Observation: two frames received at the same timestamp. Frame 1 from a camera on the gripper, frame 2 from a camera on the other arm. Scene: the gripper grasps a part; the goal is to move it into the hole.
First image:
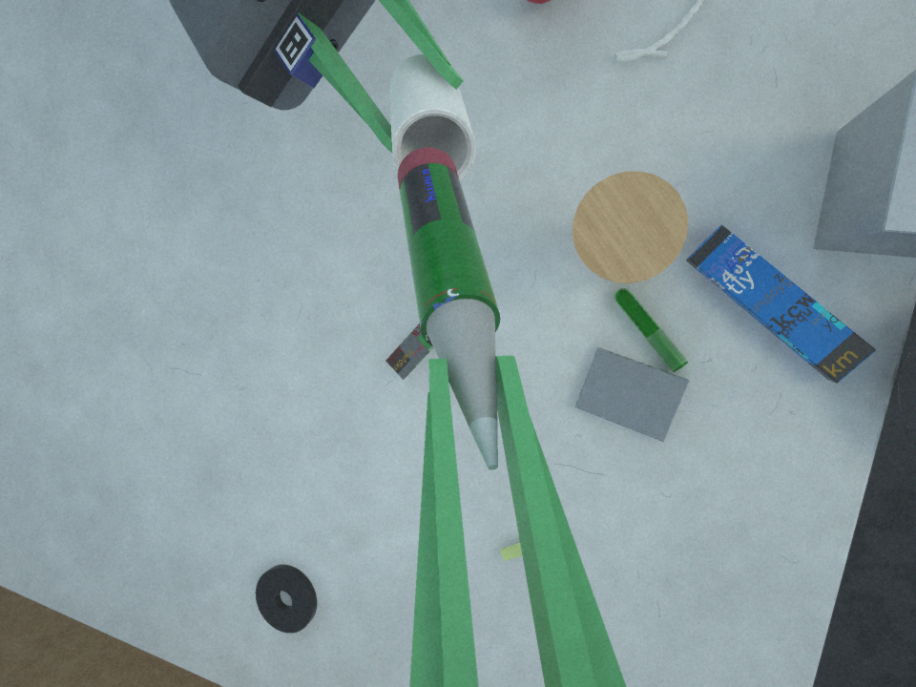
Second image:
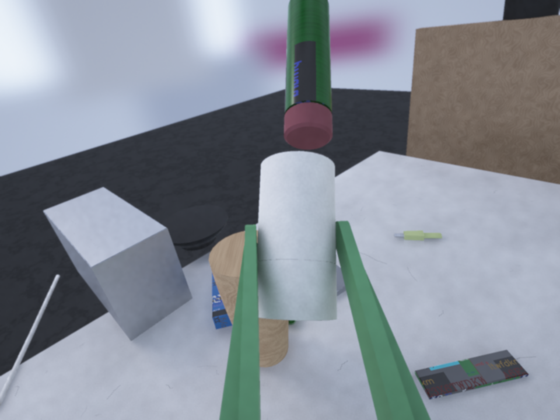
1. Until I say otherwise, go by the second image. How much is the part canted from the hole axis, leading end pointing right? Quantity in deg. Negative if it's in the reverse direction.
0.2
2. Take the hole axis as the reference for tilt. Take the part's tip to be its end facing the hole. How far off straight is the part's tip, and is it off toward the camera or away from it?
4.1°, toward the camera
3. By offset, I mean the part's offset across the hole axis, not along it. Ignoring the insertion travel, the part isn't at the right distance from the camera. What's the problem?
It's too close to the camera.
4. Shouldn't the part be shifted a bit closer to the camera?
No
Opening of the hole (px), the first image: (434, 151)
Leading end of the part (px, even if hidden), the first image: (426, 173)
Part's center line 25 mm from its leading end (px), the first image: (437, 222)
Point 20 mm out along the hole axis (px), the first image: (439, 182)
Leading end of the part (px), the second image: (308, 138)
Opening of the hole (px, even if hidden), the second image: (297, 166)
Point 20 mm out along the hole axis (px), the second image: (298, 116)
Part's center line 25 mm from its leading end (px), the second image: (308, 82)
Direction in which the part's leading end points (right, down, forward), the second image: [-0.03, 0.94, -0.33]
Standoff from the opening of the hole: 10.6 mm
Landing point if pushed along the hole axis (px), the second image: (307, 166)
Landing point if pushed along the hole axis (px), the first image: (424, 157)
